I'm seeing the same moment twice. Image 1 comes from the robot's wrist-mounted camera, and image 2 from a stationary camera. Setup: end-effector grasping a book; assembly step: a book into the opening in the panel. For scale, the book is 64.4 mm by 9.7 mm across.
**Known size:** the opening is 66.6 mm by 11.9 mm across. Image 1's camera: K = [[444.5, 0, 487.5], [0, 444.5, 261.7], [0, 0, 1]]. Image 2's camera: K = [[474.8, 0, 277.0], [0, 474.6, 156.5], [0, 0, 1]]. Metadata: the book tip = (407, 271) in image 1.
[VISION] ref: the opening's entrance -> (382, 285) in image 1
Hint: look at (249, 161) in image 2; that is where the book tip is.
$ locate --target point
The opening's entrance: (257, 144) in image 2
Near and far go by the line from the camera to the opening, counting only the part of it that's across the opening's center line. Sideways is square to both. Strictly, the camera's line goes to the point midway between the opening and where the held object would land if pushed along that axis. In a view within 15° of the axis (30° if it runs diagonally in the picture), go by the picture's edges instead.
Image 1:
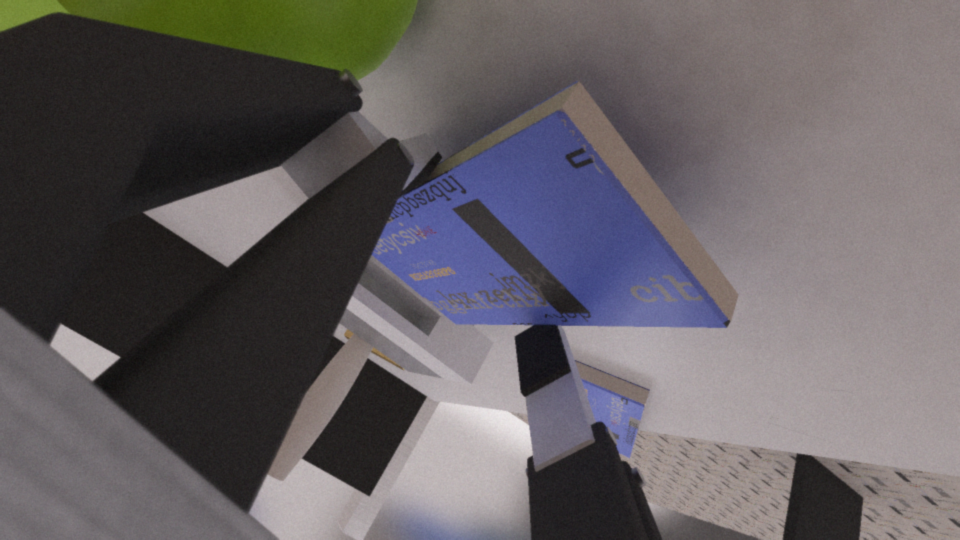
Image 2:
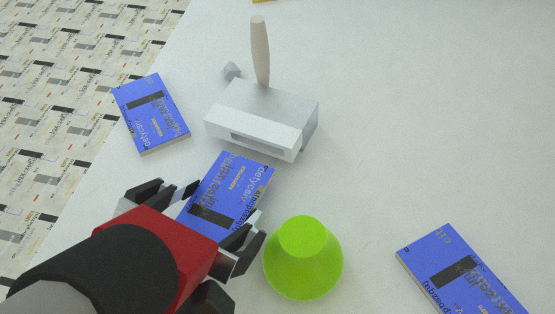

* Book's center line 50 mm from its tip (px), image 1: (470, 258)
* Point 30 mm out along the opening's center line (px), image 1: (410, 280)
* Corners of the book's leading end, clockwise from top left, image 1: (354, 215), (463, 308), (454, 321), (343, 229)
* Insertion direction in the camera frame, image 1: [-0.57, 0.11, 0.81]
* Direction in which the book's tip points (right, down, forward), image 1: [-0.57, 0.11, 0.81]
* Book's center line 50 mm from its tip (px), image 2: (227, 196)
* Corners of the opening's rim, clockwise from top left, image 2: (230, 132), (284, 150), (284, 156), (231, 138)
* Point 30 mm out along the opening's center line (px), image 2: (244, 164)
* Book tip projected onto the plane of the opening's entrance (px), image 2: (257, 147)
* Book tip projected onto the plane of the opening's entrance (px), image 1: (388, 275)

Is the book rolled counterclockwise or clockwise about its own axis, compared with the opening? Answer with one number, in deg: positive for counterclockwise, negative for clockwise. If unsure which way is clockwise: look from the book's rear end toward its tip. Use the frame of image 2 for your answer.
-0.7

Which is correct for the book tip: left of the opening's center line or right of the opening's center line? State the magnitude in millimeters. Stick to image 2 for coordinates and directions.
Right, 2.5 mm

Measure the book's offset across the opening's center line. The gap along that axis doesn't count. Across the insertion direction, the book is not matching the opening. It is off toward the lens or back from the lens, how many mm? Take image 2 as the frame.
Back from the lens, 4.8 mm.

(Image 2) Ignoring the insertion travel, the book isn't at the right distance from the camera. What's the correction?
Bring it closer to the camera.

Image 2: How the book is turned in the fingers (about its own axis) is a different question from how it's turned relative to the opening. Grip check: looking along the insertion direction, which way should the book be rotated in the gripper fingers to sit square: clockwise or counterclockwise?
Clockwise

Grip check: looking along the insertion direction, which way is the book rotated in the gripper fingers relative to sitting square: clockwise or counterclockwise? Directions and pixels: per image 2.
Counterclockwise

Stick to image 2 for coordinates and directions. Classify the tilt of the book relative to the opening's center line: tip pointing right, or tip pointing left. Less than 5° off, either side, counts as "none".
none
